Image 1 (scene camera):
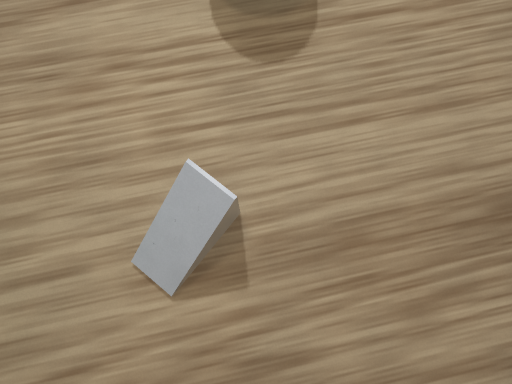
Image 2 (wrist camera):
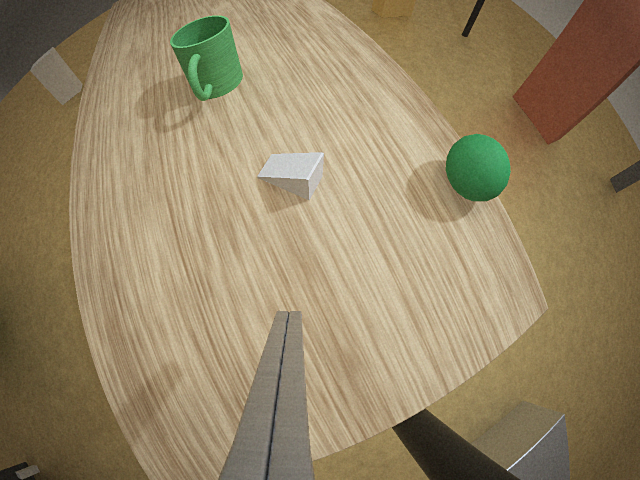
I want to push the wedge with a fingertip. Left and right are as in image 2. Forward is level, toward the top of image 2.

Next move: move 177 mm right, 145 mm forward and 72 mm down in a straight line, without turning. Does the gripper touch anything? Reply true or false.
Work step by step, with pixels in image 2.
Path of the gripper's tip: (290, 323) to (485, 153)
Height above the table: 121 mm to 49 mm
After 204 mm, a finger hits the ball at (477, 169).
Answer: true
